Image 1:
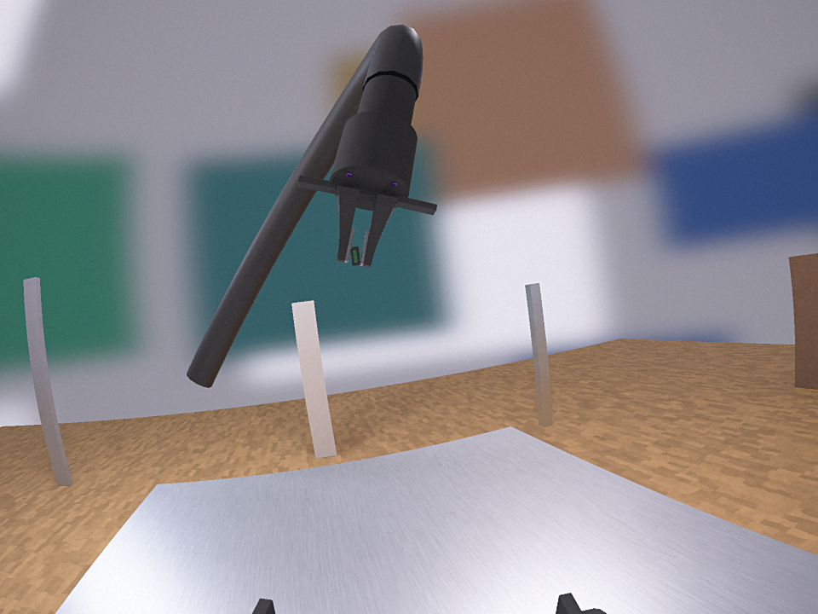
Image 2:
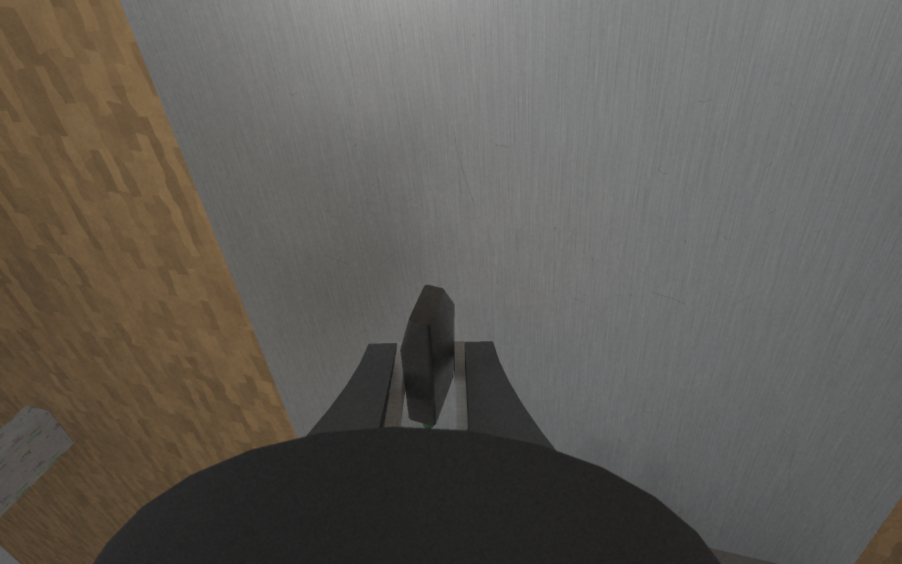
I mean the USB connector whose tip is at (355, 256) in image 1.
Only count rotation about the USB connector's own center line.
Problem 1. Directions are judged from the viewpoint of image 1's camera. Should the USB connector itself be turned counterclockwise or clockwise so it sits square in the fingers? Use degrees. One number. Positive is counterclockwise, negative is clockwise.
-18

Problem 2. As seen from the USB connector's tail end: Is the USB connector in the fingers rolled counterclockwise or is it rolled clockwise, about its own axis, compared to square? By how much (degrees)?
clockwise, 18°

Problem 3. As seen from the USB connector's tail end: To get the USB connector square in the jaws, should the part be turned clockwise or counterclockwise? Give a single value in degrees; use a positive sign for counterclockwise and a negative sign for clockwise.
18

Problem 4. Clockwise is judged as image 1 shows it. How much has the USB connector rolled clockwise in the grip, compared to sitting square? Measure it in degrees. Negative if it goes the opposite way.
-18
